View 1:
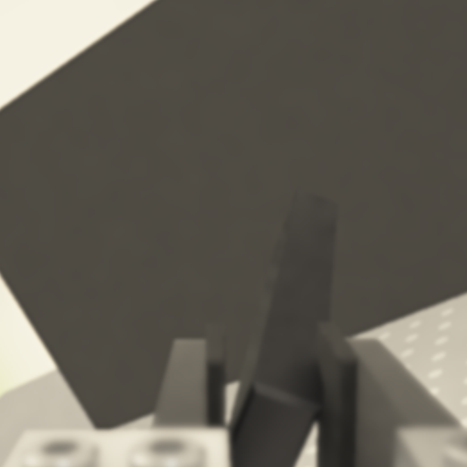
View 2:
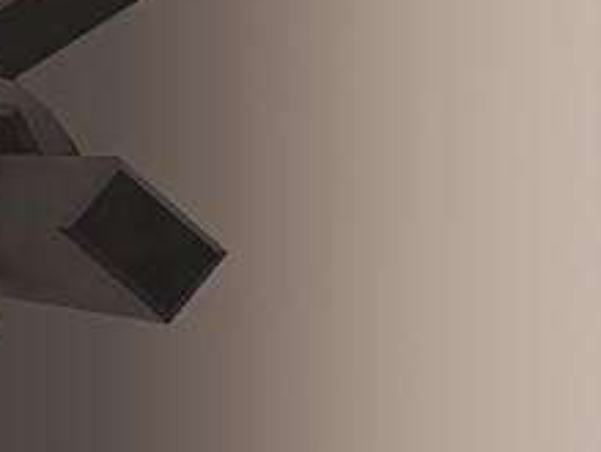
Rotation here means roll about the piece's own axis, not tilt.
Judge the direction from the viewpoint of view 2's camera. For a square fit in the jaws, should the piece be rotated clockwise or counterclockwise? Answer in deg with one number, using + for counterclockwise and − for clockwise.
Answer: -19
